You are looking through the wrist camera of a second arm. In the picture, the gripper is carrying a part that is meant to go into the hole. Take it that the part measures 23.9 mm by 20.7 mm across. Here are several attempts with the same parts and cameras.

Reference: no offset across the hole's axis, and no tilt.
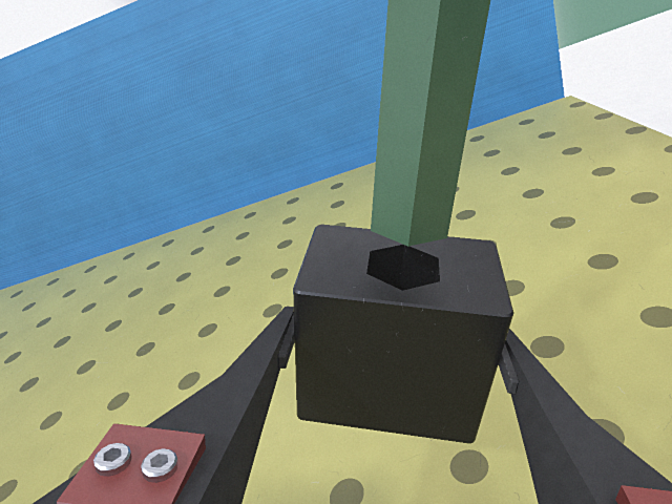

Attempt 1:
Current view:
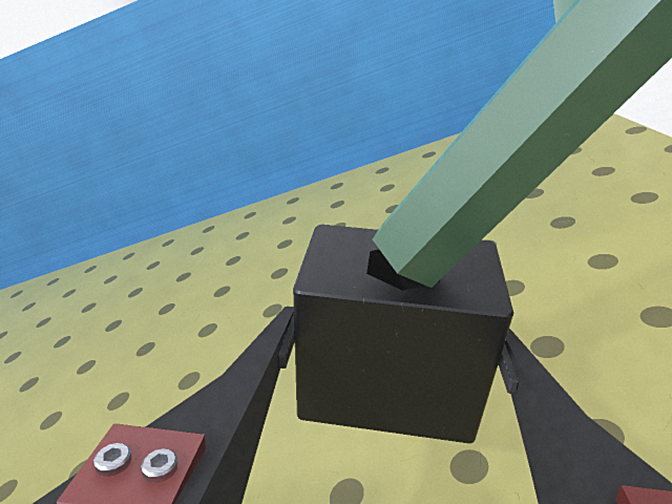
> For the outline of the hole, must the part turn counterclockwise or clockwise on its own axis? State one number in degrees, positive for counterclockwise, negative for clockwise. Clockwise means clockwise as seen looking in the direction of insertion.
12.5
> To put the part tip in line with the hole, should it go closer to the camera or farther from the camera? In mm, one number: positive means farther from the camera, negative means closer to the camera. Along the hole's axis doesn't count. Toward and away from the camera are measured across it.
4.7
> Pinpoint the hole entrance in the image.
(403, 265)

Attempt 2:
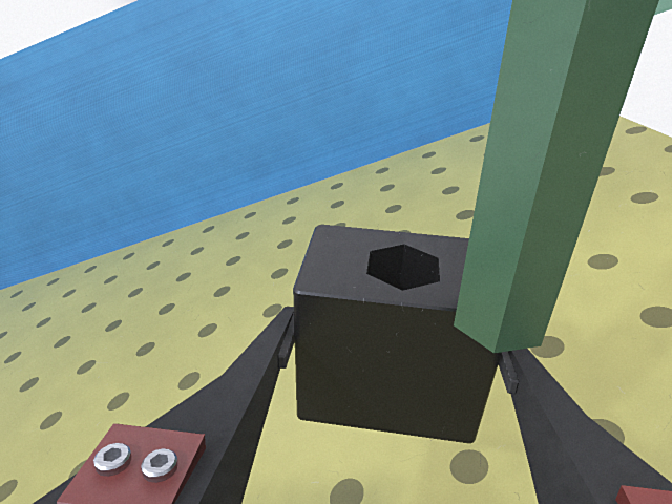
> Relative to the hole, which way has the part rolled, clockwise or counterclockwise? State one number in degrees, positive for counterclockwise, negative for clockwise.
-12.0
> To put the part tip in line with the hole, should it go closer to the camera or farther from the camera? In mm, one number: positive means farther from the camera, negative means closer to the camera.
16.4
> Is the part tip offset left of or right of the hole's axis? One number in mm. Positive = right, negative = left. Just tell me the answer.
27.5
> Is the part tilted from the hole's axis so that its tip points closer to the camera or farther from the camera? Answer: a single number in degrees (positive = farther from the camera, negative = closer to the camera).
2.9
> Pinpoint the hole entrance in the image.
(403, 265)

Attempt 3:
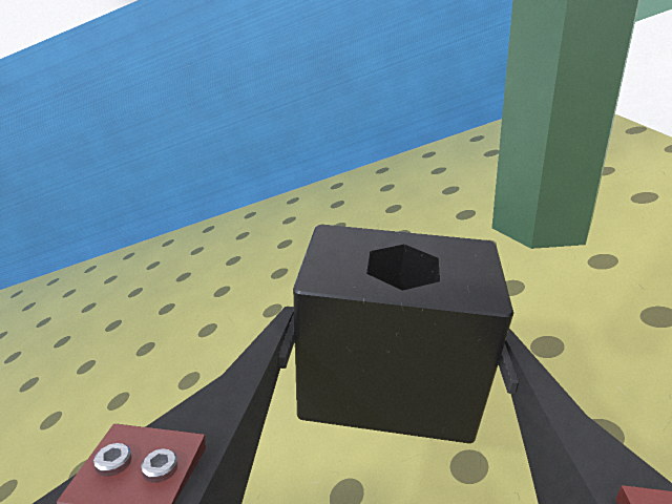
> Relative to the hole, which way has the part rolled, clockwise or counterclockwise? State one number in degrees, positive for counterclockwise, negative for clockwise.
-22.3
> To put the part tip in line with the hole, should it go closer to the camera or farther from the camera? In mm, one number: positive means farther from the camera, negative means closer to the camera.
5.4
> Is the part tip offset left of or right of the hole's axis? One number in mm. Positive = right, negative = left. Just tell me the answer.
32.7
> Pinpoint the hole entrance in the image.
(403, 265)

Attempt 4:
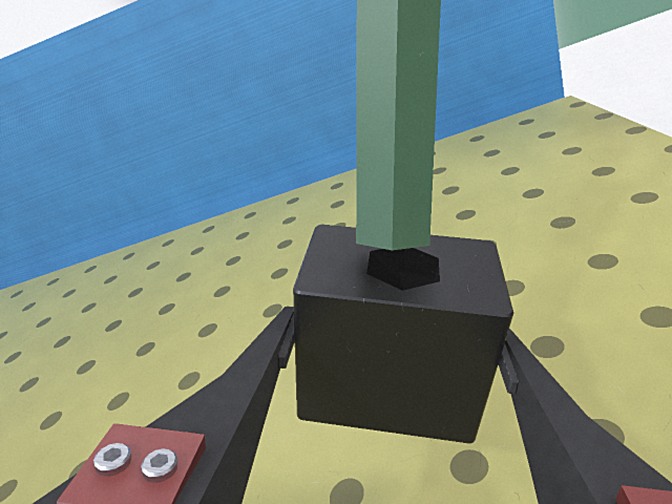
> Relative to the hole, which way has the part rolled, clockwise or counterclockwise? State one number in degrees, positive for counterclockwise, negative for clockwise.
0.0
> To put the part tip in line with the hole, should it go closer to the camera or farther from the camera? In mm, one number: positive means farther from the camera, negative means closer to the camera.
-2.6
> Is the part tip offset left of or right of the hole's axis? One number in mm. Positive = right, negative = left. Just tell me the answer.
-3.9
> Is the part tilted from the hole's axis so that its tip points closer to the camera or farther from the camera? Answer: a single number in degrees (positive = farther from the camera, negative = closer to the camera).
-17.2
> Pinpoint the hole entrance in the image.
(403, 265)

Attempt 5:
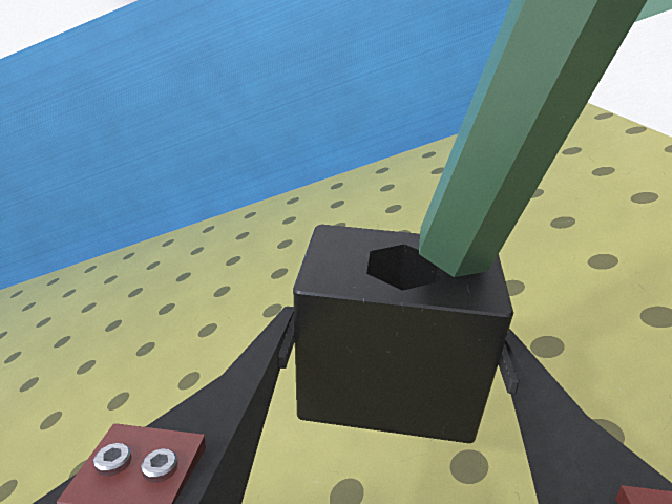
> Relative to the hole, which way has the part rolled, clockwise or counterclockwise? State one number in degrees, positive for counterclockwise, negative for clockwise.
-0.5
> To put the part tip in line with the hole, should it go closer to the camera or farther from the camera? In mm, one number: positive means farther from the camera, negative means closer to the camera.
-6.4
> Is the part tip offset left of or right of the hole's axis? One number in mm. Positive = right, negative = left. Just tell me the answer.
13.6
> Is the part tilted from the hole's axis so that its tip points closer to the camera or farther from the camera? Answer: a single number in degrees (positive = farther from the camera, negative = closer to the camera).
8.9
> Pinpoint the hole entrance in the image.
(403, 265)

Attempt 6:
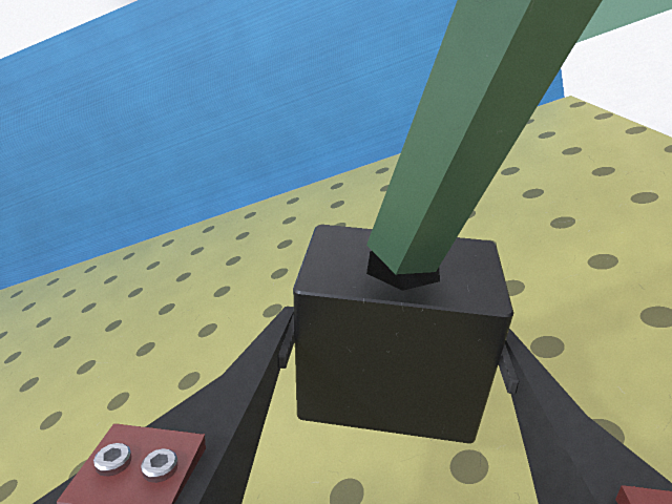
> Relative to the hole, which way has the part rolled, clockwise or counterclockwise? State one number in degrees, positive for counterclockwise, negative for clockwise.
-9.4
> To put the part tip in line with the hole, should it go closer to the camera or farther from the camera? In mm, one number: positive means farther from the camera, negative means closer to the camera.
0.1
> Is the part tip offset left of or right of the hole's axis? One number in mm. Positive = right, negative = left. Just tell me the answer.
-0.1
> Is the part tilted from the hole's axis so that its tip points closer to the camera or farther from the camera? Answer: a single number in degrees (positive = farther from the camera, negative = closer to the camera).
18.4
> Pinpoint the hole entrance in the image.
(403, 265)

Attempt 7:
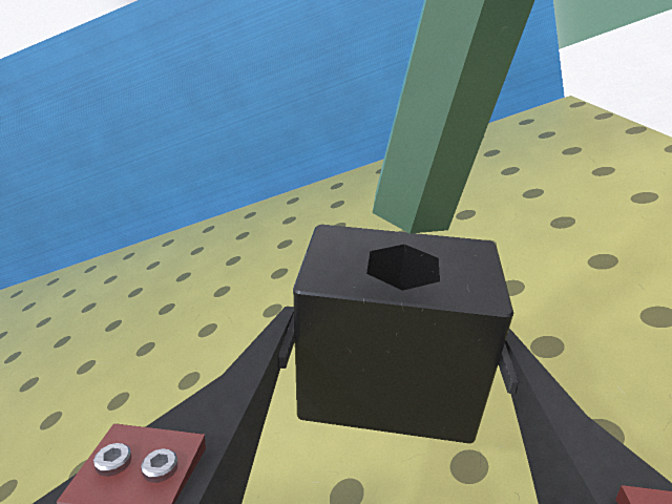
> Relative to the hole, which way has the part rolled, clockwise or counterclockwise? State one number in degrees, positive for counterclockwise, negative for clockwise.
0.0
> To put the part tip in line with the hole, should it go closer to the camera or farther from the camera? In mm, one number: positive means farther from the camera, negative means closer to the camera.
0.1
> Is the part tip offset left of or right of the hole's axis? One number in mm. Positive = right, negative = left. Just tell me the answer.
0.0
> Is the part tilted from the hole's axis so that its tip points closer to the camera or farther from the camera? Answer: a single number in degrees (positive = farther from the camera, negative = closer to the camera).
1.4
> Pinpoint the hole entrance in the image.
(403, 265)
